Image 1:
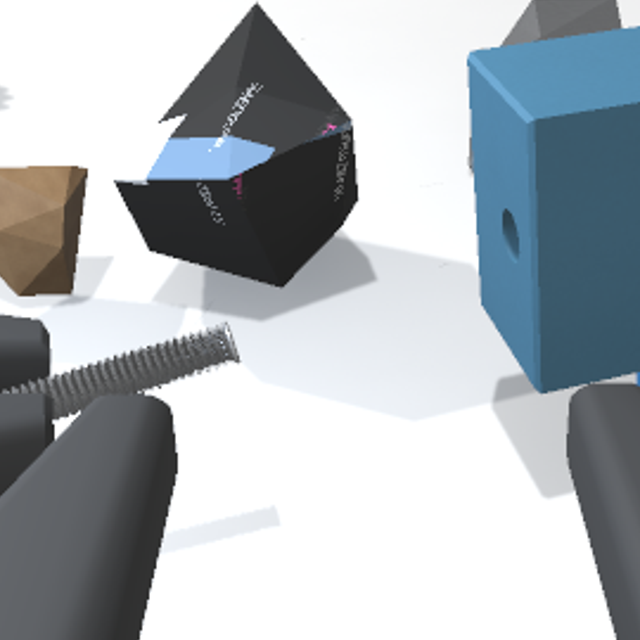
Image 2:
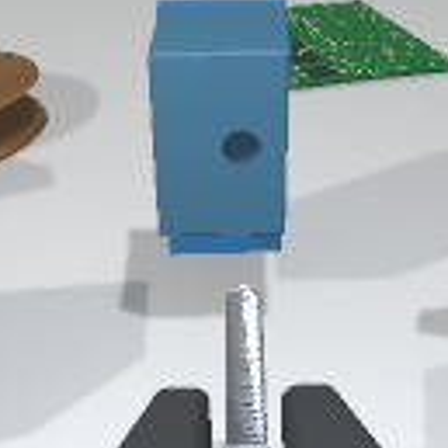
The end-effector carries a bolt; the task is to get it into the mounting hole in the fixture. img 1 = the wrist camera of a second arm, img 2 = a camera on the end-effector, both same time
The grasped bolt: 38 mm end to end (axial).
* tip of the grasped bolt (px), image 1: x=233, y=341
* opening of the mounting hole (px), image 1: x=510, y=236
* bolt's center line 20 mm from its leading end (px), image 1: x=79, y=389
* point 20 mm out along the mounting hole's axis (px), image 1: x=364, y=263
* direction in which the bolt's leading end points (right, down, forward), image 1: [0.93, -0.31, 0.17]
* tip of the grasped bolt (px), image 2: x=243, y=298
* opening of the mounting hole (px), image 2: x=241, y=147
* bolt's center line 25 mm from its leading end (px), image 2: x=246, y=421
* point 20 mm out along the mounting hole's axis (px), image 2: x=242, y=199
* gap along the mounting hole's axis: 38.2 mm
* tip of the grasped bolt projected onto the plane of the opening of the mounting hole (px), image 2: x=241, y=182
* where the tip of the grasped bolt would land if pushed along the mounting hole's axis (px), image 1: x=512, y=286
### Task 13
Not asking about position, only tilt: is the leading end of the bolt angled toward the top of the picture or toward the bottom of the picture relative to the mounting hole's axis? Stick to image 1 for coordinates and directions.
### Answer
up
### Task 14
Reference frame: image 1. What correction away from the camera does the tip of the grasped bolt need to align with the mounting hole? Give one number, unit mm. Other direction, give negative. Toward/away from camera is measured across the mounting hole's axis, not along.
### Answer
-3.9
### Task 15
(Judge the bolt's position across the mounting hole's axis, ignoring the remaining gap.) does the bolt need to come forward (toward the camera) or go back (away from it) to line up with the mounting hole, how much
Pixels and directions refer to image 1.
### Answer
forward, 3.9 mm
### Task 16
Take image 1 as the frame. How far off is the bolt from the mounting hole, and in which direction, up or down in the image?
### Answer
6.7 mm down
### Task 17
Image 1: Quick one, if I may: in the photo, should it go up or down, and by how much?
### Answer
Up, 6.7 mm
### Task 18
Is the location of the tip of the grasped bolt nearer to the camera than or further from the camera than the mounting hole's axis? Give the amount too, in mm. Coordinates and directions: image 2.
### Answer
further, 7.7 mm
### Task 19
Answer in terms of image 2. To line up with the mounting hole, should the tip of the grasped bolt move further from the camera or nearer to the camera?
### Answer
nearer
